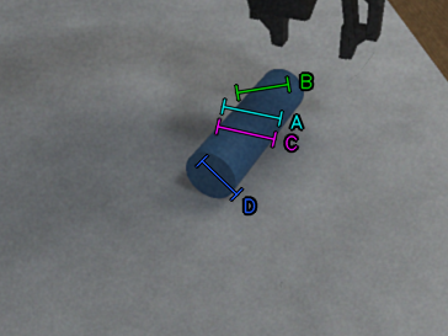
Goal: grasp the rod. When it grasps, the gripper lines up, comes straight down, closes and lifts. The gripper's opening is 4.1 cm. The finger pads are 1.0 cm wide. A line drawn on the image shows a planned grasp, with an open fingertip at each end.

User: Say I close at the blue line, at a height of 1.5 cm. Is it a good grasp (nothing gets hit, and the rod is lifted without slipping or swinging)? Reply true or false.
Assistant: false
